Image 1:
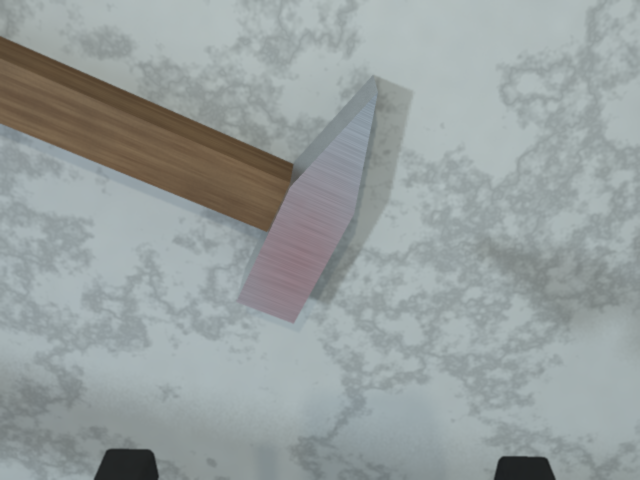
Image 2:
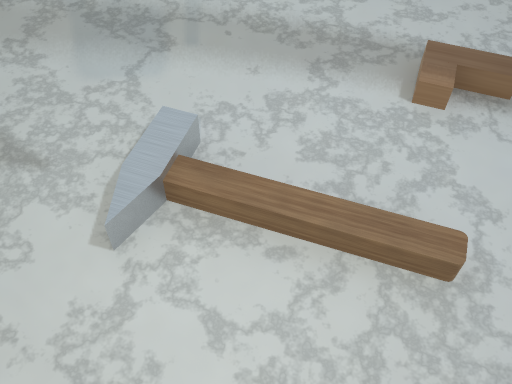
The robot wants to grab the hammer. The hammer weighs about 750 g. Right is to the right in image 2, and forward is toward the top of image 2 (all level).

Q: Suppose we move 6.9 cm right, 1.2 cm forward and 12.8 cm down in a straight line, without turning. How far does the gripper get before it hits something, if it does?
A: All the way
